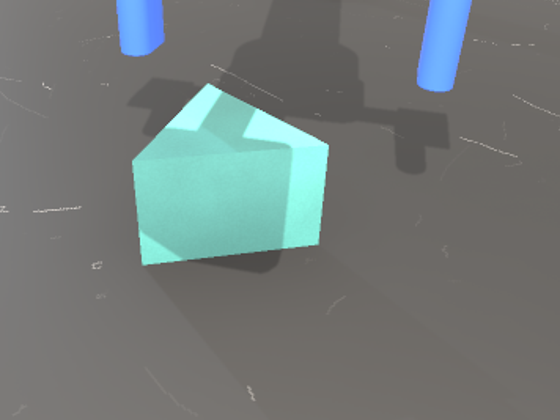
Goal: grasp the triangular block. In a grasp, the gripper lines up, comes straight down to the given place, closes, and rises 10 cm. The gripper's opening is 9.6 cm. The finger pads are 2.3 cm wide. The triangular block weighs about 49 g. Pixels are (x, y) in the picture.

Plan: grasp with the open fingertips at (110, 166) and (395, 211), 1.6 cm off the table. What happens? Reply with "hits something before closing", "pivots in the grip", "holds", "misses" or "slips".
holds
